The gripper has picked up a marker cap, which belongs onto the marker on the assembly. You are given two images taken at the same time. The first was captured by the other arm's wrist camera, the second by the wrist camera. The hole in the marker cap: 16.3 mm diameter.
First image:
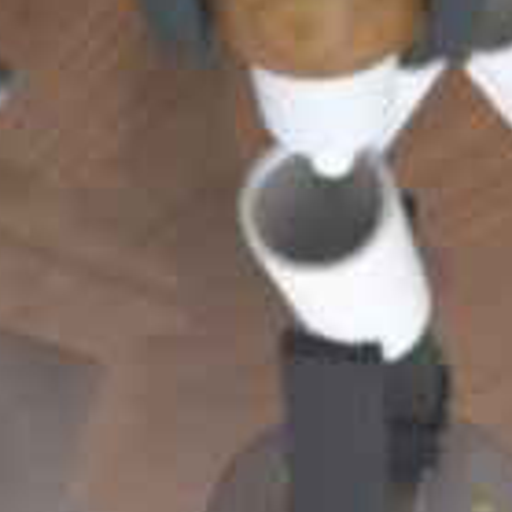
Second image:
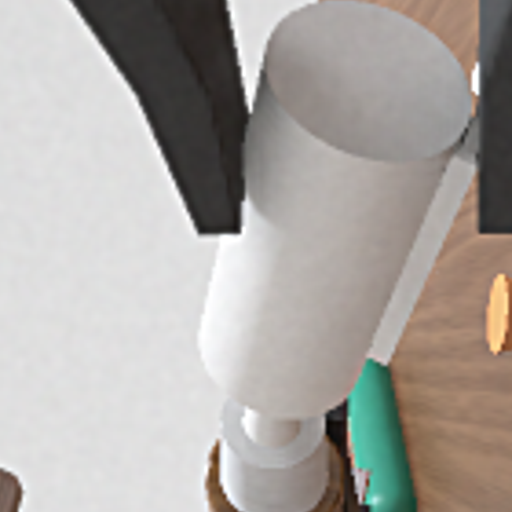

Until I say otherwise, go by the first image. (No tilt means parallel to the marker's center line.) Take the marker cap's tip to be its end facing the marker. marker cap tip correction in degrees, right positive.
8.0
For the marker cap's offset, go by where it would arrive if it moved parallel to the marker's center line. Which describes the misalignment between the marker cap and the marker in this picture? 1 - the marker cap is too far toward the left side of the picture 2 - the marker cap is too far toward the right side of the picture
1
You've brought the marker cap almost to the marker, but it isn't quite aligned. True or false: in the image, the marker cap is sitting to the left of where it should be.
True
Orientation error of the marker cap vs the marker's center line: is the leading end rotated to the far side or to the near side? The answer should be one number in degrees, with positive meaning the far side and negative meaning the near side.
-9.5
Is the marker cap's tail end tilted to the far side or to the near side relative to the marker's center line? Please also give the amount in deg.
9.5° to the far side
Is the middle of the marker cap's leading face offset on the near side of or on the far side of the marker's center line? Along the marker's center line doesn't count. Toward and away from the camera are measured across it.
Far side
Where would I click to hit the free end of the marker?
(332, 157)
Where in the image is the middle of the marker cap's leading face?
(316, 201)
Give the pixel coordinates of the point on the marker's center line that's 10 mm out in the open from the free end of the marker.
(336, 205)
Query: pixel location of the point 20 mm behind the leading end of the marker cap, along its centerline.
(343, 255)
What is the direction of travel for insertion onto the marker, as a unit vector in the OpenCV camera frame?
[0.00, -0.38, -0.92]
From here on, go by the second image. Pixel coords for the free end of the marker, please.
(271, 381)
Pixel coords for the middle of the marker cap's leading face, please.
(281, 350)
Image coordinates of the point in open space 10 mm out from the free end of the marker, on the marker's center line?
(269, 339)
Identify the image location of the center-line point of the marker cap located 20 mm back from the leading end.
(317, 238)
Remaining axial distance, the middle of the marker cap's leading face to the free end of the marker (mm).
12 mm
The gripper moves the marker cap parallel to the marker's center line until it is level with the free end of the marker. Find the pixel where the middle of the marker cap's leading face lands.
(282, 401)
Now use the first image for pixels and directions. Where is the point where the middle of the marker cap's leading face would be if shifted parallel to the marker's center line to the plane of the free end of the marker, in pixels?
(310, 143)
